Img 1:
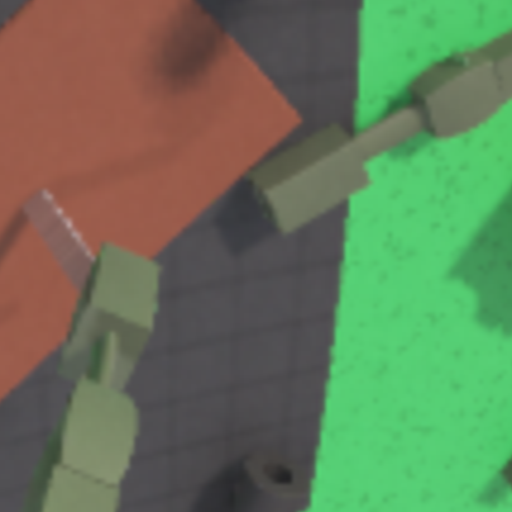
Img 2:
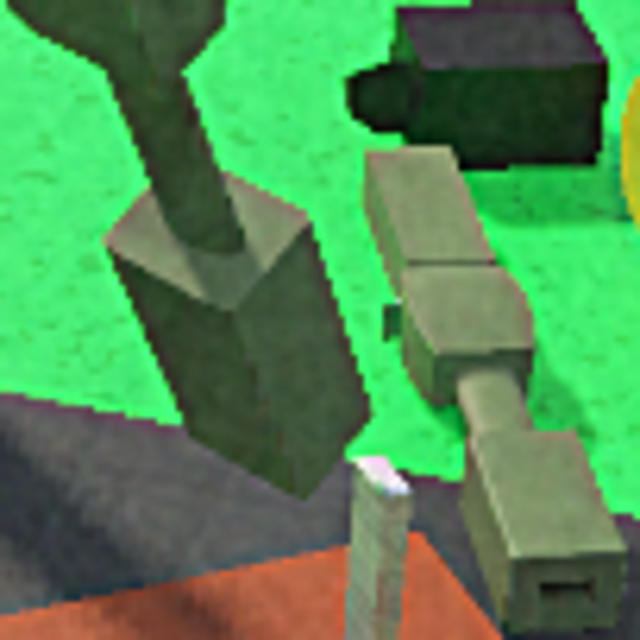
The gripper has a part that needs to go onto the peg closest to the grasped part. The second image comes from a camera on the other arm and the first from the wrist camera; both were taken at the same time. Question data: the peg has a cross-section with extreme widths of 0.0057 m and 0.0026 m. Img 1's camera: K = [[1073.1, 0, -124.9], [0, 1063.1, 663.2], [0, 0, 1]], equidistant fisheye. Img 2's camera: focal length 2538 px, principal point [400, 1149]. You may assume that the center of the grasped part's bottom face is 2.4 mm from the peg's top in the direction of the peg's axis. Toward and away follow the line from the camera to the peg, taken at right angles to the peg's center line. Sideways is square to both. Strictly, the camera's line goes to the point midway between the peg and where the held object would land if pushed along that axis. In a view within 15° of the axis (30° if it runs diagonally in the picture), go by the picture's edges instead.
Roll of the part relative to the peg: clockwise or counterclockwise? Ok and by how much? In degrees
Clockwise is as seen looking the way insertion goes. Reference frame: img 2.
26 deg counterclockwise
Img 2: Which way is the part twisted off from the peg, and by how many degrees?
Counterclockwise, 26°
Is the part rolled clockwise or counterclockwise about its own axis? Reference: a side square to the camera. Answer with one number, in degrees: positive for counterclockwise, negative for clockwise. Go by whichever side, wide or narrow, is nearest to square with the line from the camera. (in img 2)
33
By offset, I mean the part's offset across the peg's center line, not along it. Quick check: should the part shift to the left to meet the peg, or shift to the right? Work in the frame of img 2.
It should shift to the right.
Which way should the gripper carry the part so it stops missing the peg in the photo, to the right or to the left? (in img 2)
It should carry it to the right.
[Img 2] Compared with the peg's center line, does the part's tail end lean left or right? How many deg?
15 deg left
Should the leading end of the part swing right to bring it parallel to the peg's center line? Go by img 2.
no
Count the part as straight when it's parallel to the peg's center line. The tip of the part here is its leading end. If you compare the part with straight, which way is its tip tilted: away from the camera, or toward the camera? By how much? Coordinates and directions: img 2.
Away from the camera, 23 degrees
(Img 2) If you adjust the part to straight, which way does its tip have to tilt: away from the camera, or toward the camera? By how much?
Toward the camera, 23 degrees
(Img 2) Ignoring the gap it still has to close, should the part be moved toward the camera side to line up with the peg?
Yes
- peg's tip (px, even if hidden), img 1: [115, 319]
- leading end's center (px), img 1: [117, 284]
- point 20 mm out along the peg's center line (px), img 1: [160, 387]
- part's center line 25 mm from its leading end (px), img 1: [102, 355]
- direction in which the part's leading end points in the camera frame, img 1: [0.27, -0.70, 0.66]
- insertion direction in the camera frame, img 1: [-0.19, -0.77, 0.61]
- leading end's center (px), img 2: [281, 425]
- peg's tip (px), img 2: [383, 471]
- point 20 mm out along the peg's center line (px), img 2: [401, 244]
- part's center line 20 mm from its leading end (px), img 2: [219, 265]
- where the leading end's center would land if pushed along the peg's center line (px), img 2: [280, 452]
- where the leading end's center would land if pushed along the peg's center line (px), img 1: [112, 277]
